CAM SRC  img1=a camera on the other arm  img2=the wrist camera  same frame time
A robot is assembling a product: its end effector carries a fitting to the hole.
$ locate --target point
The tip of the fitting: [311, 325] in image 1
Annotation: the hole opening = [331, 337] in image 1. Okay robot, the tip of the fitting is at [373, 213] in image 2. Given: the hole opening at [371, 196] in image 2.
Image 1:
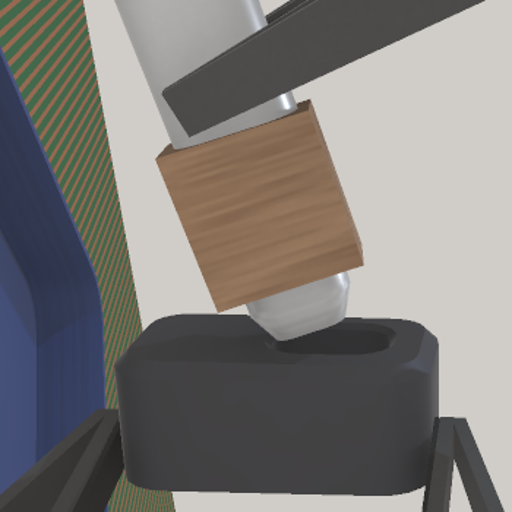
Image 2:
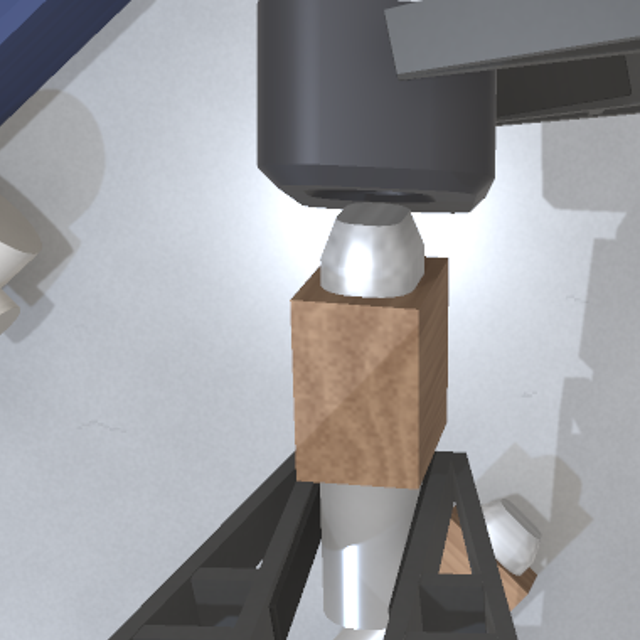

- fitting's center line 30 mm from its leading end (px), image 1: [220, 87]
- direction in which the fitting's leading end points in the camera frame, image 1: [0.28, 0.89, 0.36]
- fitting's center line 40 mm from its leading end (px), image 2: [377, 574]
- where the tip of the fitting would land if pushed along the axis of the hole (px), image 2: [373, 198]
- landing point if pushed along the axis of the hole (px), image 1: [311, 337]
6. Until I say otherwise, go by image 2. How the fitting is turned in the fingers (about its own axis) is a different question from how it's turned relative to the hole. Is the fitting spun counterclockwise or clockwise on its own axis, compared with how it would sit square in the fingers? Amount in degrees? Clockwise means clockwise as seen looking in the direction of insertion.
0 degrees
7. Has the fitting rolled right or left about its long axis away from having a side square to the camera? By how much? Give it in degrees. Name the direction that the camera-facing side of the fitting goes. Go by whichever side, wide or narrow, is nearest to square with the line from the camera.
left, 12 degrees
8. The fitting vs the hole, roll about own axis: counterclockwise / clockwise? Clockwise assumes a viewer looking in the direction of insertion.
counterclockwise
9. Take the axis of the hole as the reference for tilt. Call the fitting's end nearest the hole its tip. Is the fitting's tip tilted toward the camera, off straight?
Yes.
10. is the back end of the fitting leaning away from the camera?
yes
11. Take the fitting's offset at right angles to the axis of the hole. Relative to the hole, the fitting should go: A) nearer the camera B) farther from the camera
A
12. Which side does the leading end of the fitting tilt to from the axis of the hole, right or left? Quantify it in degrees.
left, 1 degree
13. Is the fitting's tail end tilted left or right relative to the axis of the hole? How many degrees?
right, 1 degree
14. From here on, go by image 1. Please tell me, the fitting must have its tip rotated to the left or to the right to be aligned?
To the left.
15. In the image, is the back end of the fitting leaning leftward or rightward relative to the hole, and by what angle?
Leftward, 18°
